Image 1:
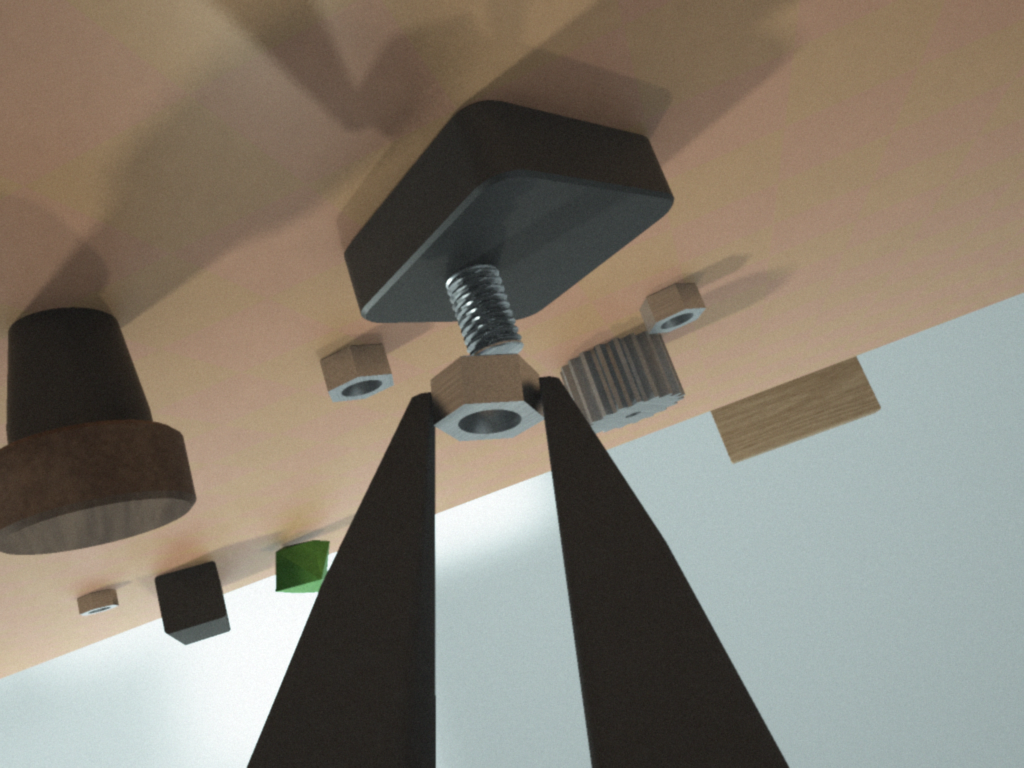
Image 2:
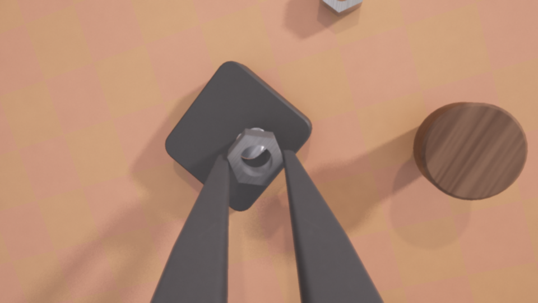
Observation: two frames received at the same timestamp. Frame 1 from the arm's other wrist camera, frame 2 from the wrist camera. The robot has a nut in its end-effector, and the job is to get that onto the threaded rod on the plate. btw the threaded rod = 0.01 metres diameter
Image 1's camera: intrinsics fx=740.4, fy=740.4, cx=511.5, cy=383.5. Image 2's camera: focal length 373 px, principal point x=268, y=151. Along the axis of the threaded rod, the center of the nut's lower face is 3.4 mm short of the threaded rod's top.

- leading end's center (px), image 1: x=485, y=375
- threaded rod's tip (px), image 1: x=498, y=355
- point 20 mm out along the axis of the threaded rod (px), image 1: x=535, y=464
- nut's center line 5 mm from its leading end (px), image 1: x=488, y=402
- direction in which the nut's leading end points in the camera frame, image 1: [-0.11, -0.90, 0.41]
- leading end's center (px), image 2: x=255, y=152
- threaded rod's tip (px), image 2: x=248, y=145
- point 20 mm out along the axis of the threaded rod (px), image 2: x=234, y=154
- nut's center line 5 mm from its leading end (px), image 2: x=256, y=157
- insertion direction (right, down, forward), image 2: [0.16, -0.15, 0.98]
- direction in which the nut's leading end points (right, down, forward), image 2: [-0.05, -0.30, 0.95]
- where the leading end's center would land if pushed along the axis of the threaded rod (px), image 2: x=257, y=151
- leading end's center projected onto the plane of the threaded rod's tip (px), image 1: x=479, y=357

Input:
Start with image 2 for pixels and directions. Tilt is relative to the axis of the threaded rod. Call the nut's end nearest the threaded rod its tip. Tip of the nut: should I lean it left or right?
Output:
Right.

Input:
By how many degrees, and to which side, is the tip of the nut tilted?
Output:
12° to the left

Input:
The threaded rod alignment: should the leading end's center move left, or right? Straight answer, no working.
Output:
left

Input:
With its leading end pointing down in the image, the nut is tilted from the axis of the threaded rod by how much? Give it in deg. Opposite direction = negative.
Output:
-9

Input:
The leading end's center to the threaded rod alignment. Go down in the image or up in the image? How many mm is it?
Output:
up, 2.0 mm

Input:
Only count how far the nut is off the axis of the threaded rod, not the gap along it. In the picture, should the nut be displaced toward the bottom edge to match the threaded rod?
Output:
No
